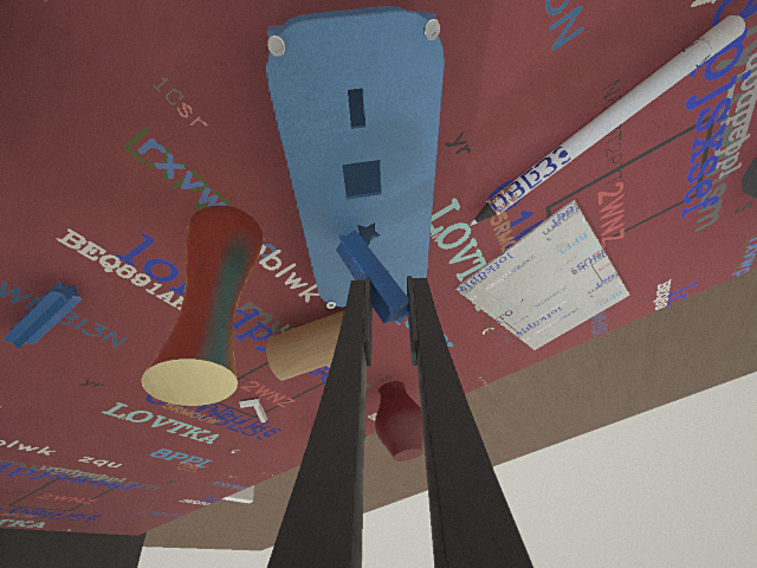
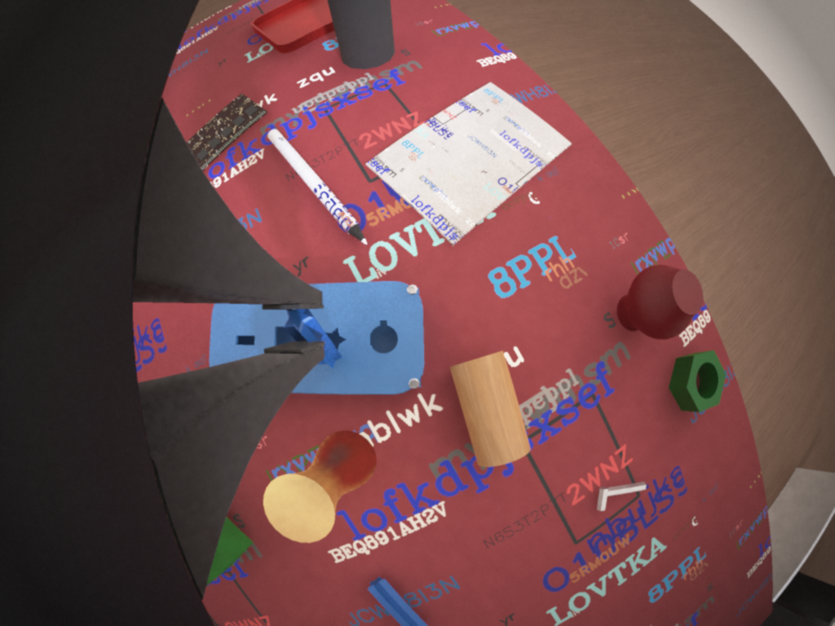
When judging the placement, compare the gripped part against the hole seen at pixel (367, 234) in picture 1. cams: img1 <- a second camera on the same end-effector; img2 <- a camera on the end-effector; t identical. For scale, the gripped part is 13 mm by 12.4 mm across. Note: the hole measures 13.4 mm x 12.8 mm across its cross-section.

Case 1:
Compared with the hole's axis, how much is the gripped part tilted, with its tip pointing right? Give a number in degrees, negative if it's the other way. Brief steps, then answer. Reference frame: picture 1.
Tip at (347, 241)
50 mm back along its center line: (398, 312)
If it were straight, that would be at (365, 322)
The difference has a component of 34.6 px right
At about 2.77 px/mm, that's 34.6 / 2.77 = 12.5 mm
Its rear end leans asin(12.5 / 50) = 14° that way, so its tip points left
Answer: -14
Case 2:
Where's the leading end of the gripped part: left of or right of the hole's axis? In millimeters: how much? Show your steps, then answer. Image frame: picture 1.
Tip at (347, 241), hole at (367, 234)
Gap along the axis ≈ 4.0 mm
Pushed straight in, it lands at (346, 236)
Its miss has a component of 20.4 px left
Scale that way ≈ 2.1 px/mm
Offset = 20.4 / 2.1 = 9.7 mm
Answer: 9.7 mm left
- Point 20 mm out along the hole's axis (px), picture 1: (374, 260)
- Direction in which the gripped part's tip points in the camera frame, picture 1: [-0.41, -0.61, 0.67]
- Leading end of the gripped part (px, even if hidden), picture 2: (330, 357)
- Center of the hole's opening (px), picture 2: (333, 339)
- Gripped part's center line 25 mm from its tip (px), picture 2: (316, 340)
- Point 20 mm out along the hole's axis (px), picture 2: (322, 335)
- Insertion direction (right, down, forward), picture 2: [0.02, 0.19, 0.98]
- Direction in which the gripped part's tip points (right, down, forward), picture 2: [0.03, 0.43, 0.90]
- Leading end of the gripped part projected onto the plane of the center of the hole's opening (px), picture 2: (332, 358)
